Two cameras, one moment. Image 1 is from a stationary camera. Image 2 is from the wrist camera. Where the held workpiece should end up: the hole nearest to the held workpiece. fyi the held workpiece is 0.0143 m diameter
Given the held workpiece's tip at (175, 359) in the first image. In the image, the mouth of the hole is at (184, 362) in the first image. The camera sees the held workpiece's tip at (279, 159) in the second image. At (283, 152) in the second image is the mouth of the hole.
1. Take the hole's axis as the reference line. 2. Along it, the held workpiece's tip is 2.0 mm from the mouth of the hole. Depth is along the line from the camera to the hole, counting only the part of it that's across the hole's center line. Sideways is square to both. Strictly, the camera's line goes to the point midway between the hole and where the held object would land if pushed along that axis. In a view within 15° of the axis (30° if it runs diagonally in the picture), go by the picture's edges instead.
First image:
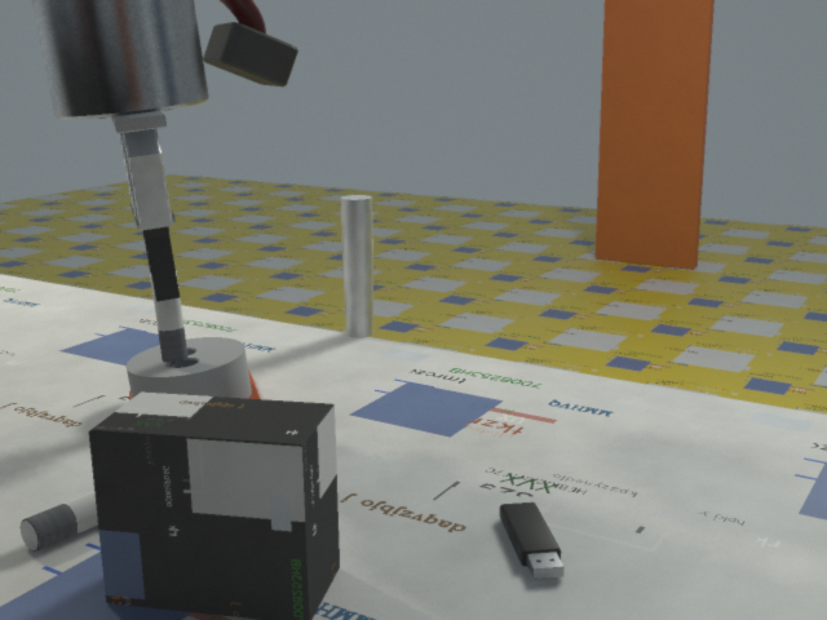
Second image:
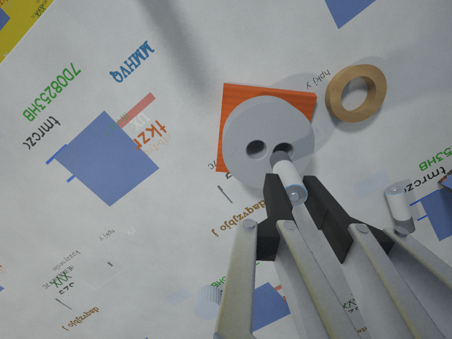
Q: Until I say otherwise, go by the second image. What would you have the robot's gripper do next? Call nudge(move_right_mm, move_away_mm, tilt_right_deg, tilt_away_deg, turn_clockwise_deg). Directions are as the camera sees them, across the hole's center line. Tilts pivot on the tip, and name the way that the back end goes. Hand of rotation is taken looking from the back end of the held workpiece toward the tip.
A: nudge(4.9, -2.2, 2, 4, 0)
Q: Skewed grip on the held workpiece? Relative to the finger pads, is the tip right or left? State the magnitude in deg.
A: 4 deg right
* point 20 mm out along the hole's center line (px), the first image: (178, 328)
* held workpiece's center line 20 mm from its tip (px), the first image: (170, 324)
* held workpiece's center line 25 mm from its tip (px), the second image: (285, 174)
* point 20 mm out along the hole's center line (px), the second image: (290, 164)
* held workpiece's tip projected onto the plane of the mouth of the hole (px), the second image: (278, 158)
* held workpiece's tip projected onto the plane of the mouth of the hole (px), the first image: (175, 362)
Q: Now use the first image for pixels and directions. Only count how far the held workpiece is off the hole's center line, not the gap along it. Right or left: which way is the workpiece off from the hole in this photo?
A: It's off to the left.
